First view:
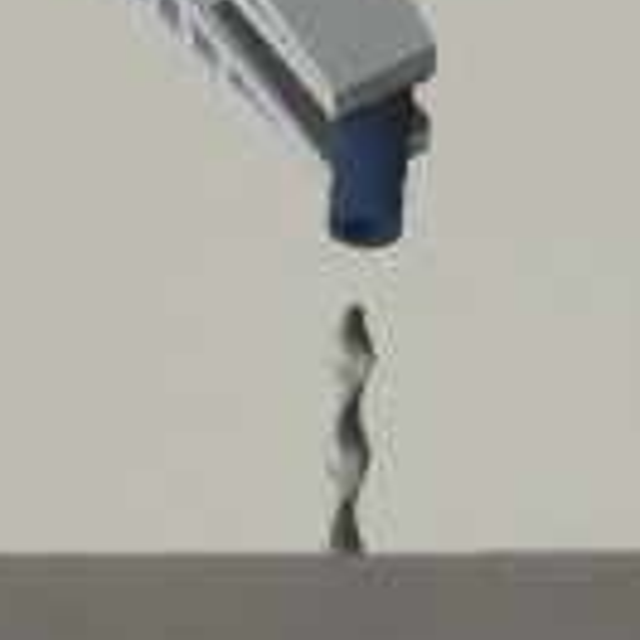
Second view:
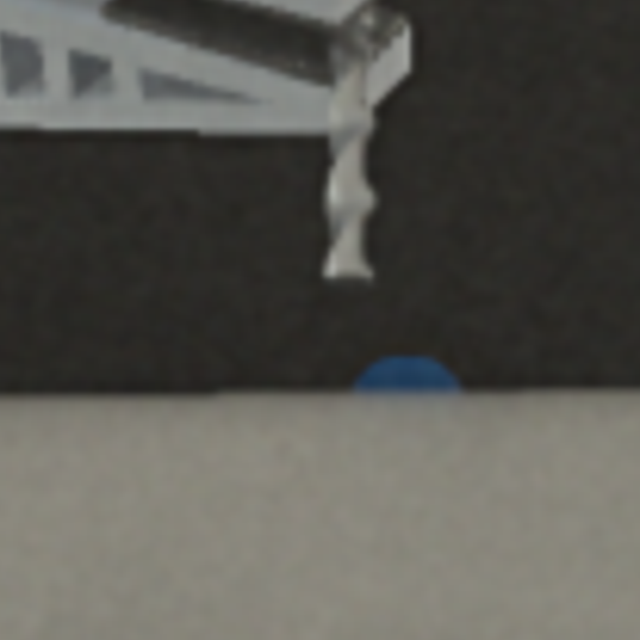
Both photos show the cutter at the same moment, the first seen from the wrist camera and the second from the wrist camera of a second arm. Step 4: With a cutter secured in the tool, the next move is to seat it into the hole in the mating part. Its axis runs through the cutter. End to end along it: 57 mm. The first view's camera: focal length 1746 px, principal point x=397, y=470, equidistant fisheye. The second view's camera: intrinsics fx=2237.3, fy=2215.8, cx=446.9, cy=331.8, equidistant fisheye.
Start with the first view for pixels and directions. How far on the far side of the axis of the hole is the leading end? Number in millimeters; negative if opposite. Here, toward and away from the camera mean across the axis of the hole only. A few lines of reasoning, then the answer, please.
The first view: leading end at x=355, y=313, hole at x=363, y=229
The second view: leading end at x=350, y=282, hole at x=406, y=392
Let g be the gap along the axis, d the offset away from the first view's camera, and s the offset to the right in the first view
s ≈ 0.0 mm
In the first view it looks 7.5 mm out along the axis: 0.86 g + 0.51 d = 7.5
In the second view it looks -3.9 mm across the axis (right is positive): 1.0 d + 0.04 s = -3.9
Solving: g = 11.0 mm, d = -3.9 mm
=> -3.9
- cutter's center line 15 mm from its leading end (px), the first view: x=347, y=468
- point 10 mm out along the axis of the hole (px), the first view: x=355, y=323
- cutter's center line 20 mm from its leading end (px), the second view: x=352, y=115
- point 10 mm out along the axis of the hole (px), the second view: x=405, y=291
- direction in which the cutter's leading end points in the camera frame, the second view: [0.02, 0.68, -0.73]
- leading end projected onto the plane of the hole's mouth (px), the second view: x=348, y=394
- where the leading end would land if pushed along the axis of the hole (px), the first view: x=365, y=207

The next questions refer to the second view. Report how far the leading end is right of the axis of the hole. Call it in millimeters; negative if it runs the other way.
-3.9

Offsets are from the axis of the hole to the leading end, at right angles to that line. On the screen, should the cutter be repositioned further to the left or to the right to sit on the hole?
It should be repositioned further to the right.

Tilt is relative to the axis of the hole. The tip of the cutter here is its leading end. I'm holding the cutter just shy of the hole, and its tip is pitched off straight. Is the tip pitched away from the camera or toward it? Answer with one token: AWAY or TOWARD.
TOWARD

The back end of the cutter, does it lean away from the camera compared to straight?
Yes
